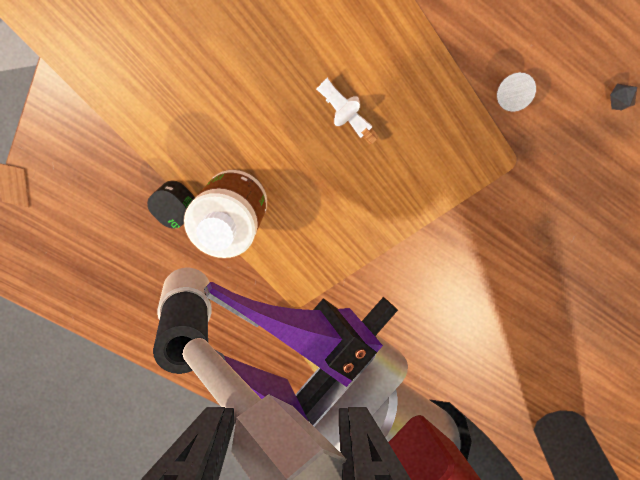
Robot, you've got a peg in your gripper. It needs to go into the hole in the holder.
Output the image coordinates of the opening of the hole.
[181, 350]
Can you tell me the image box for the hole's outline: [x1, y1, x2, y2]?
[165, 337, 196, 363]
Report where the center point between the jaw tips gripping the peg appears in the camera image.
[286, 414]
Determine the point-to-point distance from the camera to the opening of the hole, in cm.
15.2 cm
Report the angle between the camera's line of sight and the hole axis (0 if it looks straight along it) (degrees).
28
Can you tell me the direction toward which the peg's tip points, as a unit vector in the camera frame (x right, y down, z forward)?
[-0.58, -0.22, 0.78]
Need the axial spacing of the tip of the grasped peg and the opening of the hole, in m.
0.012
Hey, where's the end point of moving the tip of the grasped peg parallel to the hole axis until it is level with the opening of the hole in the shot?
[196, 332]
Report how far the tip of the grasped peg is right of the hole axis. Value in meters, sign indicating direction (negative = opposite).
0.004
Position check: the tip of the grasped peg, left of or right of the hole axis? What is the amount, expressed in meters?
0.004 m right
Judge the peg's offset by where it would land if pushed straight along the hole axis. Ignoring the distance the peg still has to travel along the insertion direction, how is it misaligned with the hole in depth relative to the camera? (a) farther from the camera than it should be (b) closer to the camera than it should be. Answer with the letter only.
b
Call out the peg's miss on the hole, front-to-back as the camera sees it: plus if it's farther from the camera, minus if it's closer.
-6 mm
